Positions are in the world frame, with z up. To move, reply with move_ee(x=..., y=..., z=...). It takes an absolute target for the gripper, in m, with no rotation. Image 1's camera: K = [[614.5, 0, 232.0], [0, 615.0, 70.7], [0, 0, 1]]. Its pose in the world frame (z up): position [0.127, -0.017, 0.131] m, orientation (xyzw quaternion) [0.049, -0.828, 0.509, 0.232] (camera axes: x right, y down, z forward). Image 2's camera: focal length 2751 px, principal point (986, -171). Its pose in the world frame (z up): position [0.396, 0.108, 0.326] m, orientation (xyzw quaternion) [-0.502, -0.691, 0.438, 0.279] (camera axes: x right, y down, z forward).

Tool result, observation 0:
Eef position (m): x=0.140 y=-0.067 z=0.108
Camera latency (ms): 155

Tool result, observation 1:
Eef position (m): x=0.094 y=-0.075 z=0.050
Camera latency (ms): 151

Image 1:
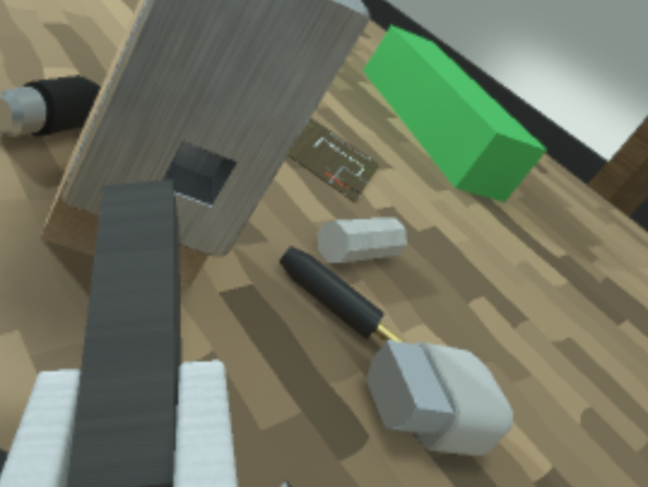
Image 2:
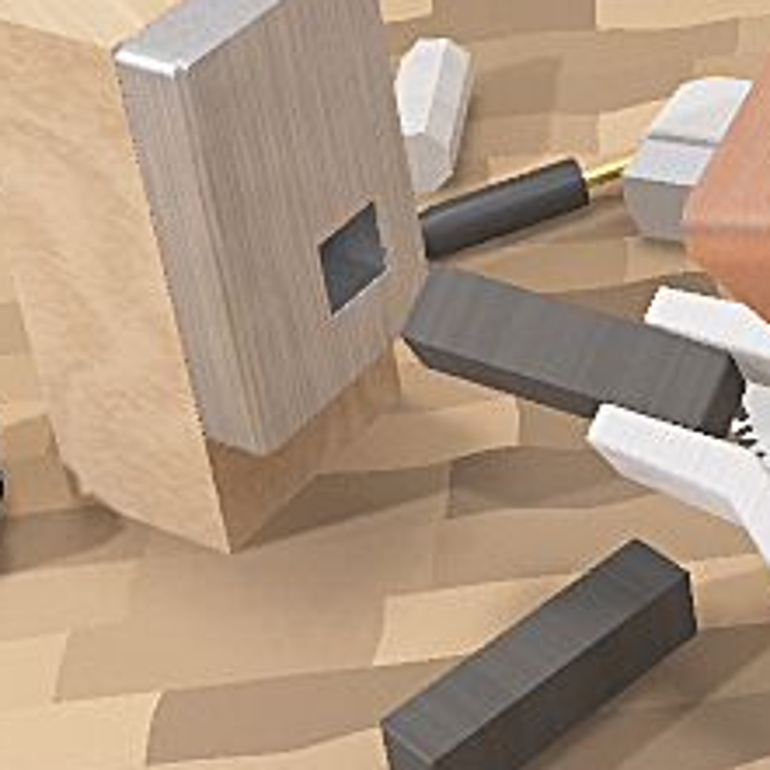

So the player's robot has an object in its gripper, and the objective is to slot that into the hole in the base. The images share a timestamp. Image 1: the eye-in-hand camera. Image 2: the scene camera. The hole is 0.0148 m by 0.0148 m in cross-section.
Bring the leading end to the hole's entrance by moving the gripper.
move_ee(x=0.075, y=-0.102, z=0.042)
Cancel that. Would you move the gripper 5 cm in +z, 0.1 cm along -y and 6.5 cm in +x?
move_ee(x=0.159, y=-0.076, z=0.100)
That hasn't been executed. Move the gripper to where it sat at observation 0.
move_ee(x=0.140, y=-0.067, z=0.108)
